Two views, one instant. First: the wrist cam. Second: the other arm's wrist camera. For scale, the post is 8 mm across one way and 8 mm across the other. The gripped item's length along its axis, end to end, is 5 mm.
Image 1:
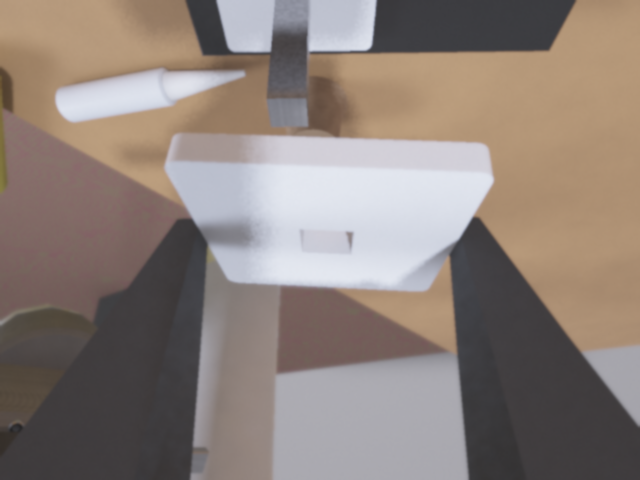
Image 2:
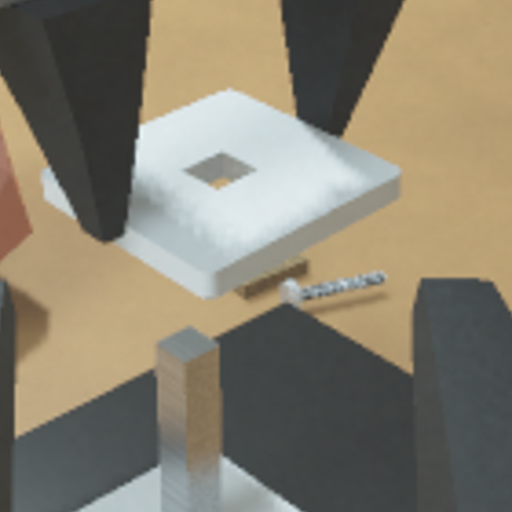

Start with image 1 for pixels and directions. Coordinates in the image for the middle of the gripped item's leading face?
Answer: [328, 217]
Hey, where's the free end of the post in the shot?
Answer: [287, 113]
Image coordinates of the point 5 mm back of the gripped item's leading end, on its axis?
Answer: [326, 242]
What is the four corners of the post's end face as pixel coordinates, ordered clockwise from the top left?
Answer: [266, 98], [306, 98], [307, 126], [271, 126]
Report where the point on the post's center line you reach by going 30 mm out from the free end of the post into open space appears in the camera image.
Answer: [281, 239]
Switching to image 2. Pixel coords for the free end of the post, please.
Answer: [187, 343]
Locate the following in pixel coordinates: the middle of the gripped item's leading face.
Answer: [220, 196]
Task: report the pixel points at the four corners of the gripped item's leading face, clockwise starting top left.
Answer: [39, 197], [230, 112], [405, 197], [209, 304]
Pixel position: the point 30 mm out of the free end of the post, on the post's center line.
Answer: [184, 190]
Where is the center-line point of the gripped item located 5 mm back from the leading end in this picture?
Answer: [219, 170]
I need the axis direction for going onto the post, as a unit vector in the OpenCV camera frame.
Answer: [0.02, 0.82, 0.57]
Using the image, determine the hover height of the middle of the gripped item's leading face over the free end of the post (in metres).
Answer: 0.026 m
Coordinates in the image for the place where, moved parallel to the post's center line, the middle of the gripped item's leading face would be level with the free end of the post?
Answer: [221, 324]
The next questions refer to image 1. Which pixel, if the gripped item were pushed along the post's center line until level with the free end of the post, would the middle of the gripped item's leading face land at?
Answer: [327, 111]
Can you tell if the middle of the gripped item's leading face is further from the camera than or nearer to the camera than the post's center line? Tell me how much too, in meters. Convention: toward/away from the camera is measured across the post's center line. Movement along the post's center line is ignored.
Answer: nearer, 0.001 m
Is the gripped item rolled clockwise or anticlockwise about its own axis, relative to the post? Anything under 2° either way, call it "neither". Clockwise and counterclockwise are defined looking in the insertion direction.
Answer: neither
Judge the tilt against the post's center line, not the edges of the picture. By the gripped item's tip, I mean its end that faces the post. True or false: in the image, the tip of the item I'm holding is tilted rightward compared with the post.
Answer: True
